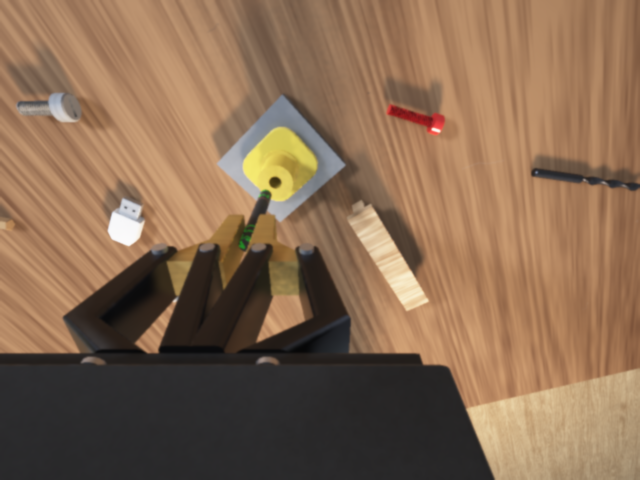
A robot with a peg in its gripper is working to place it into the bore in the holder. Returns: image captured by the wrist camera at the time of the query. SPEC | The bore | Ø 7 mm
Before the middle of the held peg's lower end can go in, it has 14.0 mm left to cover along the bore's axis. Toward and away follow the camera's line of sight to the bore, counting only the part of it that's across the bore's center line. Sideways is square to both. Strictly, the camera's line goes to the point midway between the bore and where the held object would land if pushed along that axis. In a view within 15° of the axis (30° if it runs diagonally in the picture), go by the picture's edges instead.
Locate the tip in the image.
[265, 194]

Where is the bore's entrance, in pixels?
[275, 182]

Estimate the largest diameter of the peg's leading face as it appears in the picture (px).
12 px

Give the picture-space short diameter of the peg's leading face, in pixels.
11 px

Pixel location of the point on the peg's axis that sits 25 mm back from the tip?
[257, 216]

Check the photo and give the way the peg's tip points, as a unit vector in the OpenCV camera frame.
[0.00, -0.50, 0.87]

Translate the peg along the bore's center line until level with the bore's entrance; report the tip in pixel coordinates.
[269, 184]

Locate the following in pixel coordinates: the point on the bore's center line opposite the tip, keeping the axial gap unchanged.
[271, 192]

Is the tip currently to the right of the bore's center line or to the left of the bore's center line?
left

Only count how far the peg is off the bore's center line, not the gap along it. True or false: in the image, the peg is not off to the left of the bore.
False

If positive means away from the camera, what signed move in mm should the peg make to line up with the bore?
-2 mm

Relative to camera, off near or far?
Far
